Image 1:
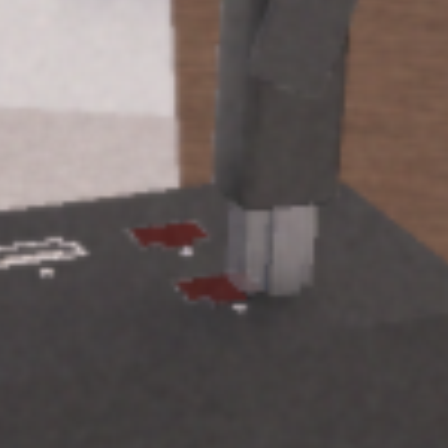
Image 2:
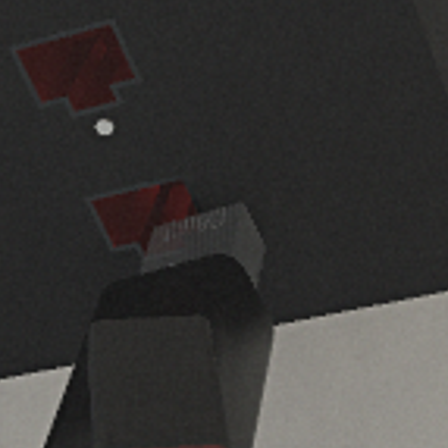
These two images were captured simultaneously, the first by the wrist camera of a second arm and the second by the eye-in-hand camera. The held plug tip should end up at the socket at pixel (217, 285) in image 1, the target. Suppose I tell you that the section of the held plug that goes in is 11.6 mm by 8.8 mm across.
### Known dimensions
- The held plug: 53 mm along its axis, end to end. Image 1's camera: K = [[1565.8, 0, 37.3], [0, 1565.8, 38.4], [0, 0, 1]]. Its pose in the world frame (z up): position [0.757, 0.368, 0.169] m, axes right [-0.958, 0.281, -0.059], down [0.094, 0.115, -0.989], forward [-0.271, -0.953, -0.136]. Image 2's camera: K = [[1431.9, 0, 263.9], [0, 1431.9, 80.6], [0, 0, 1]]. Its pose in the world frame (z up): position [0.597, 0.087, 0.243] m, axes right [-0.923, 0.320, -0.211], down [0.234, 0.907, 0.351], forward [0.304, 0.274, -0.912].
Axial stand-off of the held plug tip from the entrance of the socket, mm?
1.5 mm
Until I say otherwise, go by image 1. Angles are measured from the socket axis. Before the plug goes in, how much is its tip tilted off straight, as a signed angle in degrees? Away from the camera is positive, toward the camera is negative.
-2°
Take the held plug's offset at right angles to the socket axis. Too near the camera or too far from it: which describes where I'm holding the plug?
Too near the camera.
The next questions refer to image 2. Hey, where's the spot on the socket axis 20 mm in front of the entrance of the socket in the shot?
(105, 320)
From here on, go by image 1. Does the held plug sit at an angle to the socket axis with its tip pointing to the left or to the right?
Left
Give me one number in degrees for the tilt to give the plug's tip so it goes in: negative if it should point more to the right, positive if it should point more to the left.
-2°
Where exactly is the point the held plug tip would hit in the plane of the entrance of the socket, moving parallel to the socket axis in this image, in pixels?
(267, 290)
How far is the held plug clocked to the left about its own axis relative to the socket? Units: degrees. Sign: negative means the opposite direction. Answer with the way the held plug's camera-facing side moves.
-2
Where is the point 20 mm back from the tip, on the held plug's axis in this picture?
(275, 162)
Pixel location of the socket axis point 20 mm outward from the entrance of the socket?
(220, 168)
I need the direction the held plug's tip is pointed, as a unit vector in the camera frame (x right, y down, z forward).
[-0.02, 0.96, 0.27]
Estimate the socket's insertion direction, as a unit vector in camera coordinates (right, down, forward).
[0.01, 0.96, 0.29]
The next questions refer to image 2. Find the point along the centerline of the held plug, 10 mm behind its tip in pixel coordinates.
(196, 285)
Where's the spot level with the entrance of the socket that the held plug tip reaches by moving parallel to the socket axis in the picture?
(212, 228)
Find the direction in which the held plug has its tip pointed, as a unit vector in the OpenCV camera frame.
[0.13, -0.47, 0.87]
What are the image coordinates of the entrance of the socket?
(147, 213)
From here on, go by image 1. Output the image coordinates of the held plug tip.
(268, 281)
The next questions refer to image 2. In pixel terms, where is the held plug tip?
(210, 235)
